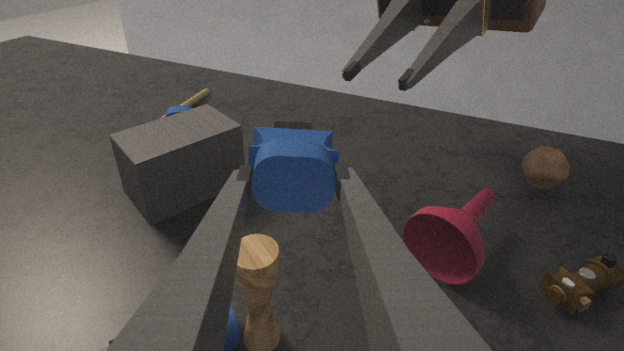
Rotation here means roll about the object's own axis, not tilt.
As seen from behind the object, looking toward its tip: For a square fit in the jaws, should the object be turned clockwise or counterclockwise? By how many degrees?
4 degrees counterclockwise
